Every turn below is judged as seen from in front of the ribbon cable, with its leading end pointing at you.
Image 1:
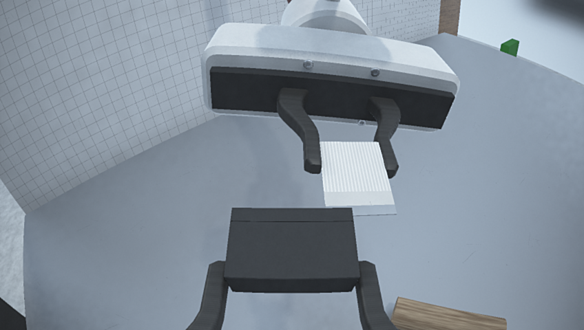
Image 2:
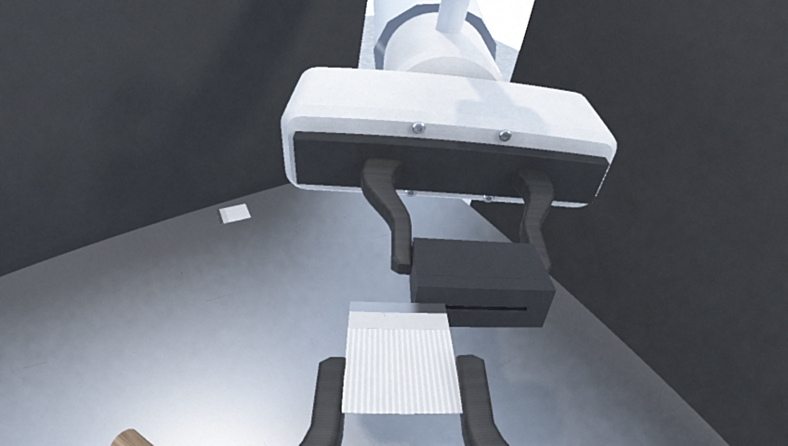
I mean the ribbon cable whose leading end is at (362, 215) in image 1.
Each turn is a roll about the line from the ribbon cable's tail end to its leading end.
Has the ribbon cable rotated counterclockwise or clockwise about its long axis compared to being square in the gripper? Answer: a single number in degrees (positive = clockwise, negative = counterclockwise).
-4
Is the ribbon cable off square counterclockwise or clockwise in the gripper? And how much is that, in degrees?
counterclockwise, 4 degrees
